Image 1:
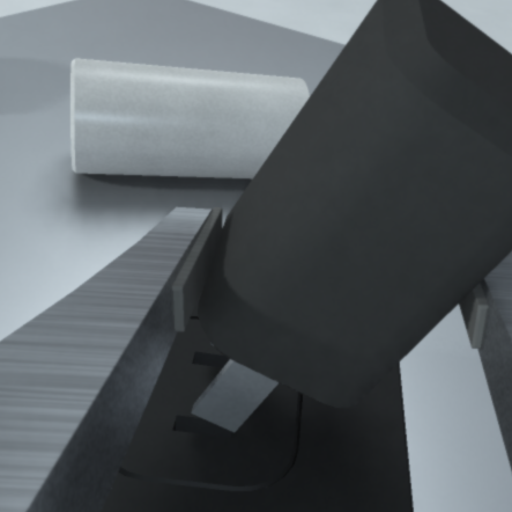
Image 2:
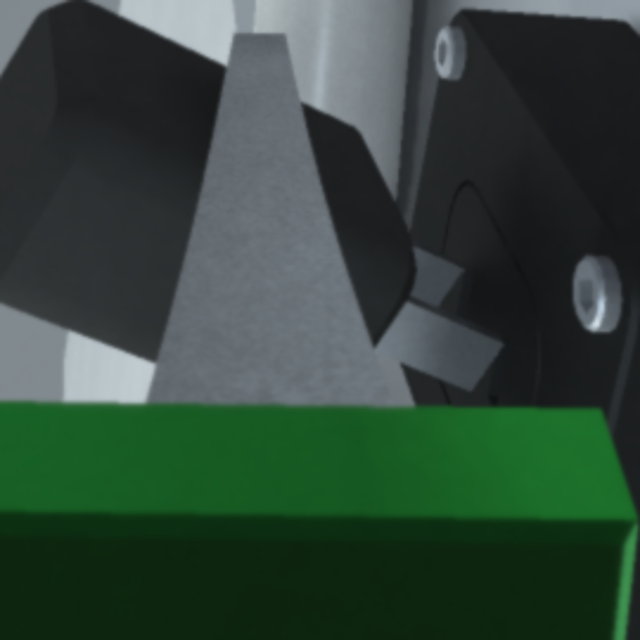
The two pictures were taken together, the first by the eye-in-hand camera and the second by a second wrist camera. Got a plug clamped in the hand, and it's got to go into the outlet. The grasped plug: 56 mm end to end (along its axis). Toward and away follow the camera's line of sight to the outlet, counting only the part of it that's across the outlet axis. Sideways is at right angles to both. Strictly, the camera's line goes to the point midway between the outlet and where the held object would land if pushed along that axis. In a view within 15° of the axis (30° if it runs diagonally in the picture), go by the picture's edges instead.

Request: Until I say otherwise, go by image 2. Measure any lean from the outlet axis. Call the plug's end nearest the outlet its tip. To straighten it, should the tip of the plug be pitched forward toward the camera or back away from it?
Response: The tip should be pitched forward toward the camera.

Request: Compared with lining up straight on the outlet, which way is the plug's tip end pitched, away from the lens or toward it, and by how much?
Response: Away from the lens, 17°

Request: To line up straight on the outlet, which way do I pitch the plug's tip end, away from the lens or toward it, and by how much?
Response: Toward the lens, 17°

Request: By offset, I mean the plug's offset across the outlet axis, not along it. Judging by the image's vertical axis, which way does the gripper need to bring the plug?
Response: Down

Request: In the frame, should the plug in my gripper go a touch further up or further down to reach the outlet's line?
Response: down

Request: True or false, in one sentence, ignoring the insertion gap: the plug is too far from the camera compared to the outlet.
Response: False, it is not too far from the camera.

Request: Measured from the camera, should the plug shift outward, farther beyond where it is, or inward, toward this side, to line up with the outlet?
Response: Outward

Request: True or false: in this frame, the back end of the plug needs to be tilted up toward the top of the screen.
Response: False

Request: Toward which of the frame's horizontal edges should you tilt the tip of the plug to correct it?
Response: Toward the top edge

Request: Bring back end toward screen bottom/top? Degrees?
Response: Toward screen bottom, 17°
